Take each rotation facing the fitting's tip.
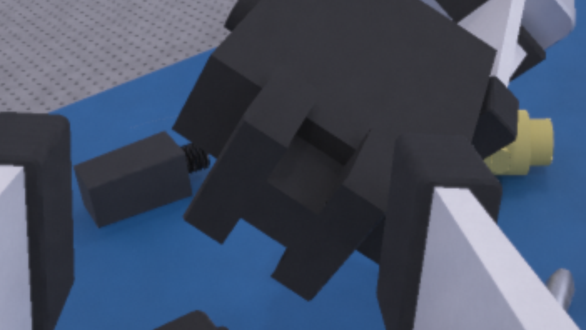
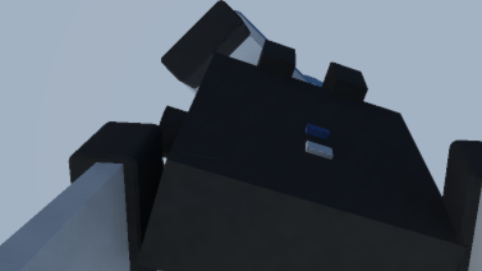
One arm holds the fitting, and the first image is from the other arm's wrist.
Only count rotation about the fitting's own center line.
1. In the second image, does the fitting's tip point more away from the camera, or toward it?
away
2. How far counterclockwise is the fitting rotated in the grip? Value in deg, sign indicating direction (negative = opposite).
16
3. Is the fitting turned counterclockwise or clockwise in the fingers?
counterclockwise
